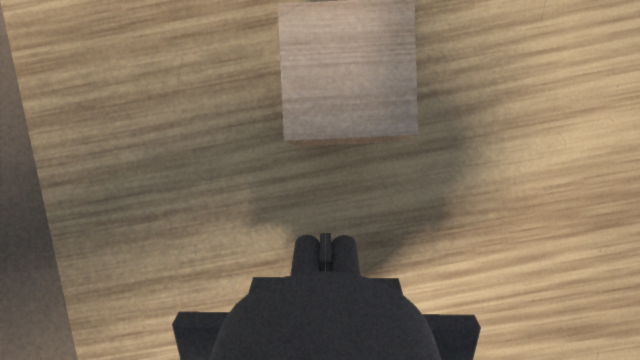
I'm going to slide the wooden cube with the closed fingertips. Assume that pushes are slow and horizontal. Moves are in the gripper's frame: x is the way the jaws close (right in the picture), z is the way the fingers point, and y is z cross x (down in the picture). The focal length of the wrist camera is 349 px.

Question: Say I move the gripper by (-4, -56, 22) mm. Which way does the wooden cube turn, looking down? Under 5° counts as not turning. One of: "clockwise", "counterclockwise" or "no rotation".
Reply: clockwise

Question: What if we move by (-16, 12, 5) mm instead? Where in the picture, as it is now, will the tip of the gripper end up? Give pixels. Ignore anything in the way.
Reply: (291, 264)
